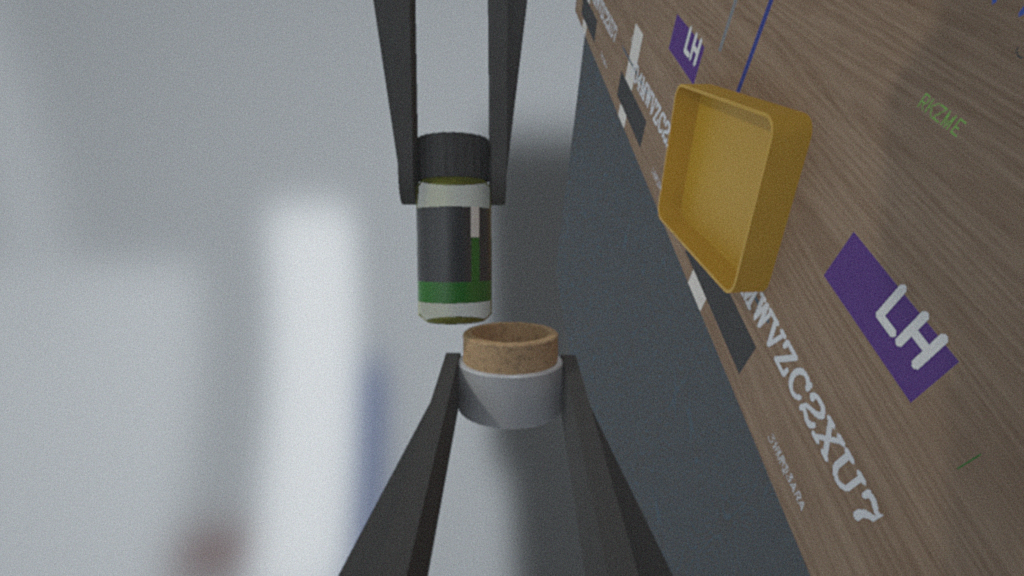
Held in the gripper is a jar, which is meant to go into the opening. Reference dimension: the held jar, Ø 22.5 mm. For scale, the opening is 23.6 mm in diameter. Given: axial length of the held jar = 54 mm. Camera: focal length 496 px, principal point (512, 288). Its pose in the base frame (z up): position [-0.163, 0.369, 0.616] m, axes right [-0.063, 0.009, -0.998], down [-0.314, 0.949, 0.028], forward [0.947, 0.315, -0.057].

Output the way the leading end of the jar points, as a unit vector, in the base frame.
[-0.24, 0.97, 0.02]

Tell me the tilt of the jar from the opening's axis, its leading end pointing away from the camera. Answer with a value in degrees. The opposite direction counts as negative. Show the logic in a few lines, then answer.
If it were straight, the jar would be seen about 77° from end-on
It's seen about 82° from end-on
Its rear end leans 82 - 77 = 5° away from the camera, so its leading end points toward the camera
Final answer: -5

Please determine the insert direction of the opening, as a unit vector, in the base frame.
[-0.16, 0.99, 0.02]

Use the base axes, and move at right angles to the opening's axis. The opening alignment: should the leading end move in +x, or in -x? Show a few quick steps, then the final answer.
Move right ≈ 16.7 mm, along [-0.01, 0.02, -1.00]
Move away from the camera ≈ -2.6 mm, along [0.99, 0.16, 0.00]
x: 16.7 × -0.01 + -2.6 × 0.99 = -2.7 mm
Final answer: -x

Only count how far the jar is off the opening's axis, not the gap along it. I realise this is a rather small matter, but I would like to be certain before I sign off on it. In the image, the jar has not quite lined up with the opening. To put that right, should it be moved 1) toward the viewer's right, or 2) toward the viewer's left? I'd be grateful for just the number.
1

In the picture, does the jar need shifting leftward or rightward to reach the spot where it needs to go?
It needs shifting rightward.
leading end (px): (455, 320)
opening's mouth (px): (510, 332)
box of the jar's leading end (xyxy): [424, 316, 485, 324]
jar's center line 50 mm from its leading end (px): (453, 153)
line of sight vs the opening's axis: 76°
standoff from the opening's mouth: 3.3 mm
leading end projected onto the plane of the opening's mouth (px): (455, 330)
